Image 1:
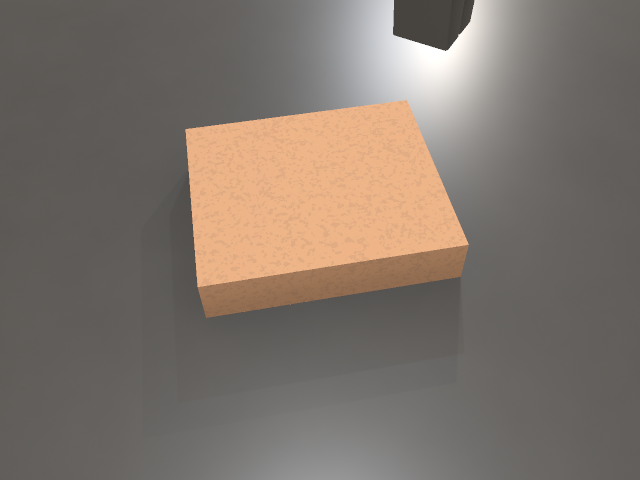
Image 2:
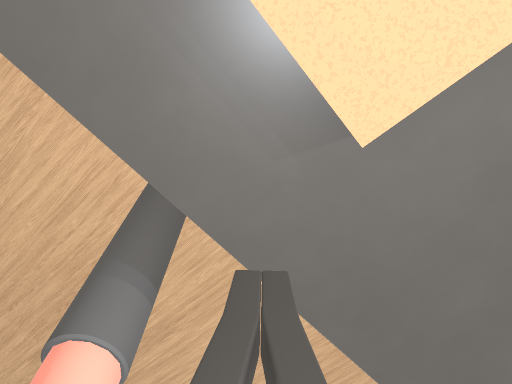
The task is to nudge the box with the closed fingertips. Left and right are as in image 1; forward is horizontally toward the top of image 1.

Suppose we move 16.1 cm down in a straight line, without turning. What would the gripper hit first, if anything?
Nothing
